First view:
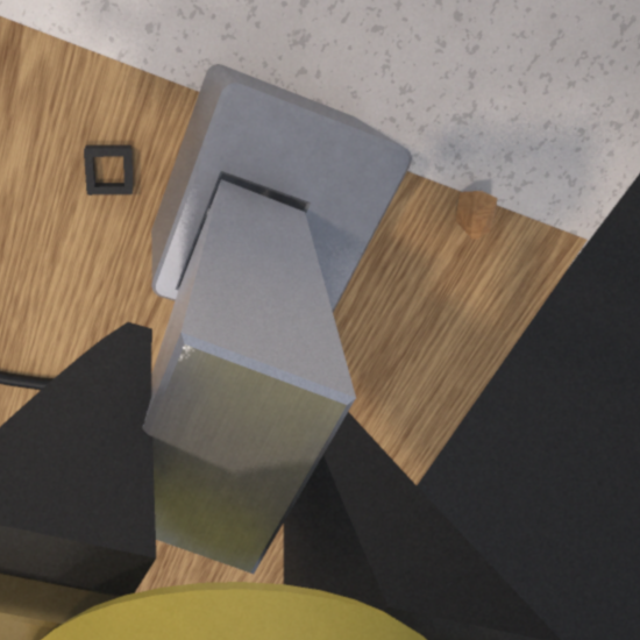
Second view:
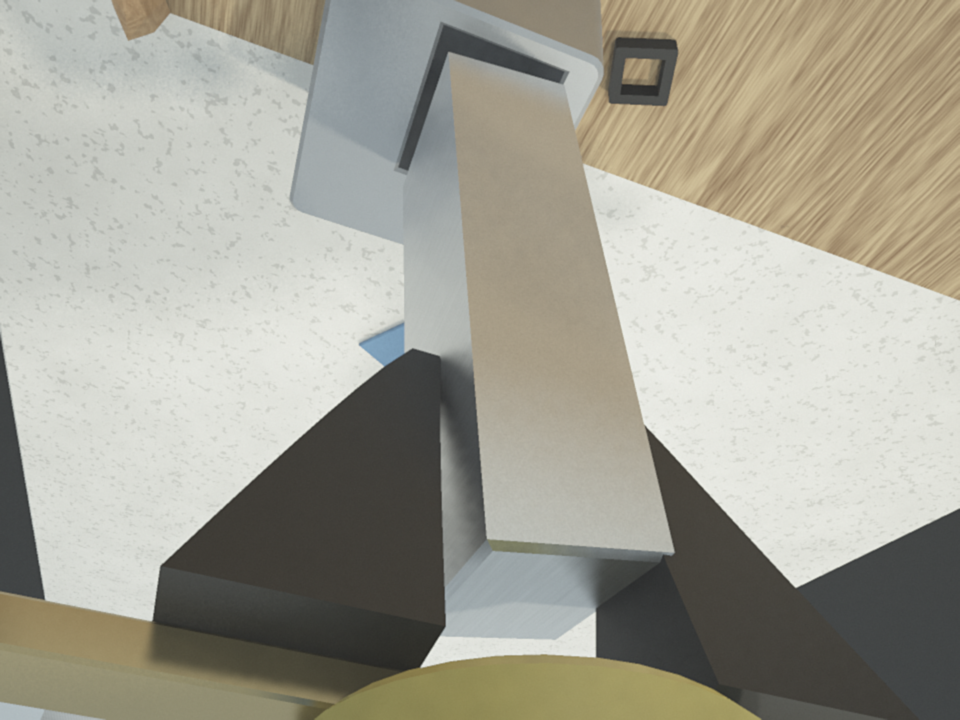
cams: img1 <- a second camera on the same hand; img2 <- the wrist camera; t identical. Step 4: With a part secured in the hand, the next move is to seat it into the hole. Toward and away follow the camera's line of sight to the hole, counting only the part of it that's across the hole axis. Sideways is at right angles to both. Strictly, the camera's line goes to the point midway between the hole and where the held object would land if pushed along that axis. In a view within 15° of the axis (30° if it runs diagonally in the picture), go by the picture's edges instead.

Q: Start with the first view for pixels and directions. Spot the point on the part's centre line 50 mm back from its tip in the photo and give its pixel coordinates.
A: (234, 307)

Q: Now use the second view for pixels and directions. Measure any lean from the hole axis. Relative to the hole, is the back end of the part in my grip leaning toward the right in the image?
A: Yes

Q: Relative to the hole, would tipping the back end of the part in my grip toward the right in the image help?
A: No

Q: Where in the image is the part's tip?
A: (478, 136)

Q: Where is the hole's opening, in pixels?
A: (475, 124)

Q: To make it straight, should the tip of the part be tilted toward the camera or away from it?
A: The tip should be tilted 2° away from the camera.

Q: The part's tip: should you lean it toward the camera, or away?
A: away

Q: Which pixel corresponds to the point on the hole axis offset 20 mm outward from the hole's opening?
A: (468, 170)

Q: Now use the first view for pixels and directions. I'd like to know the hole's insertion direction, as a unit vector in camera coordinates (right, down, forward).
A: [-0.05, -0.48, 0.88]

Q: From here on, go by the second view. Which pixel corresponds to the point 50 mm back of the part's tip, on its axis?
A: (494, 278)

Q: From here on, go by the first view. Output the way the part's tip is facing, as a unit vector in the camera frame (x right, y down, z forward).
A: [0.11, -0.42, 0.90]

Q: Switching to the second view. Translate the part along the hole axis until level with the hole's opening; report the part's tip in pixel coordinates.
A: (480, 126)

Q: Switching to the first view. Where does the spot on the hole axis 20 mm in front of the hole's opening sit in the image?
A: (248, 269)

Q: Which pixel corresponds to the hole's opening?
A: (241, 247)

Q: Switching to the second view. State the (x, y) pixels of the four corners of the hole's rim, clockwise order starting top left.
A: (443, 26), (564, 73), (501, 205), (397, 169)

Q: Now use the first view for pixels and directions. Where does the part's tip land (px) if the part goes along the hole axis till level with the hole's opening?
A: (237, 246)

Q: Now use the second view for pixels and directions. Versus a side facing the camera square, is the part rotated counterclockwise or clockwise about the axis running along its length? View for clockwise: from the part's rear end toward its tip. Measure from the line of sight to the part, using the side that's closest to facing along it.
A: clockwise

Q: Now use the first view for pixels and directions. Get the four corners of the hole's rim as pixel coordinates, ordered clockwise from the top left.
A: (222, 174), (307, 204), (257, 312), (178, 287)

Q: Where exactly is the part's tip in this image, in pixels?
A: (239, 251)
